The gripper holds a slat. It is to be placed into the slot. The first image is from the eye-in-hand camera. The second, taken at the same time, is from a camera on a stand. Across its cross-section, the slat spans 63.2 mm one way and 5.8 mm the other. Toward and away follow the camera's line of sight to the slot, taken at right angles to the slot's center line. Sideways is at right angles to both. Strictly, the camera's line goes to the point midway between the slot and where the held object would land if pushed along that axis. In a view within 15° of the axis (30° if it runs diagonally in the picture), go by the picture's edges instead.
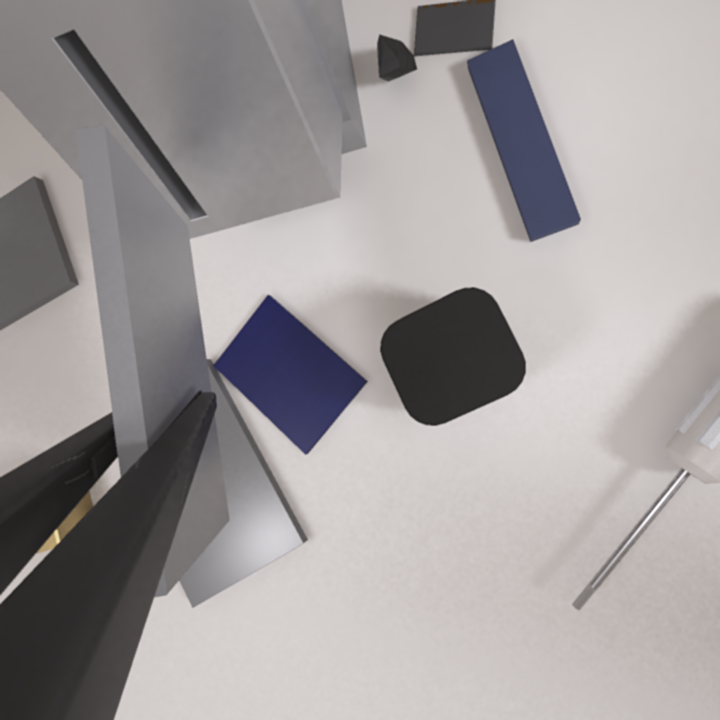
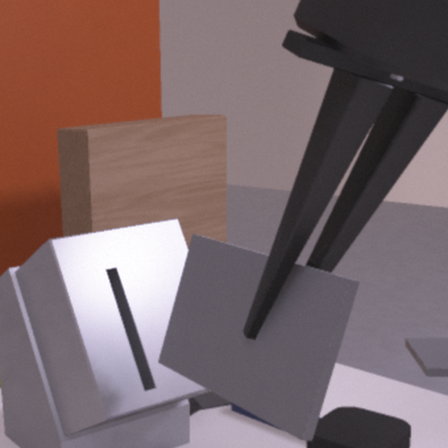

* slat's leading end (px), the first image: [144, 187]
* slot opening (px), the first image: [141, 140]
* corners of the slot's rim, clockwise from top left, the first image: [53, 38], [73, 29], [207, 215], [190, 220]
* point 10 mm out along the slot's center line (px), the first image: [133, 160]
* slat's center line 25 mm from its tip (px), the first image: [157, 280]
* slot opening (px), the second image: [130, 328]
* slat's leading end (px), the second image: [179, 299]
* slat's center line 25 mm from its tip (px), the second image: [212, 313]
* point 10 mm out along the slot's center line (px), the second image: [140, 322]
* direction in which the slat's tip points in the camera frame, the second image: [-0.50, -0.25, 0.83]
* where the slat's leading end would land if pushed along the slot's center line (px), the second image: [147, 317]
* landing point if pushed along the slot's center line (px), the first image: [168, 120]
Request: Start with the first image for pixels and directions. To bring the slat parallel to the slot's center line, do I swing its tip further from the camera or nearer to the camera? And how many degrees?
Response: 21.6° further
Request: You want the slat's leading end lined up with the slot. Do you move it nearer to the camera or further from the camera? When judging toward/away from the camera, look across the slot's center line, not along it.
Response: further
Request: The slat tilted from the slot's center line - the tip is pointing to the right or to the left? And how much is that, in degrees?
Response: 24.0° left
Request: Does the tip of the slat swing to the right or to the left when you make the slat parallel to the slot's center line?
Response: right
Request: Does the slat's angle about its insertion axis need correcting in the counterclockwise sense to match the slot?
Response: Yes.
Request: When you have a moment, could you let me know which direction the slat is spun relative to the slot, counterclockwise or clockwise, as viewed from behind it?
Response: Clockwise
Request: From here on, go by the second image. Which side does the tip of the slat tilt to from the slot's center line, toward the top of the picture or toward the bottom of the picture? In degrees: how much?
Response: 30.6° up
